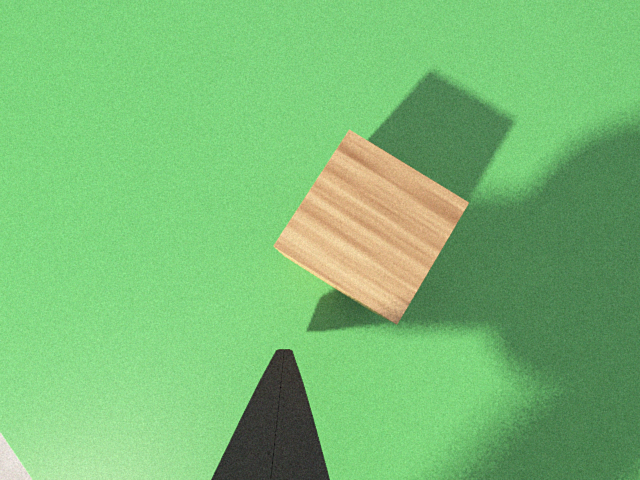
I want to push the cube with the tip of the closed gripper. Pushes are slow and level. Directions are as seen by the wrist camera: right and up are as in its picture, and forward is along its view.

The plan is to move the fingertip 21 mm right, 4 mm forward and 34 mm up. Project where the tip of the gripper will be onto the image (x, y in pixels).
[340, 266]

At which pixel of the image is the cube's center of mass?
[362, 233]

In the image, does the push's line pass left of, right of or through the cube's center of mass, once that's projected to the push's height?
Through it

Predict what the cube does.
It slides along with almost no turn.

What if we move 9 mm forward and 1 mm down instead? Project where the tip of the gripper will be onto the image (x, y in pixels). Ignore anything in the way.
[287, 351]

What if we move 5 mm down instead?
[284, 370]

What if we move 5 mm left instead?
[271, 356]
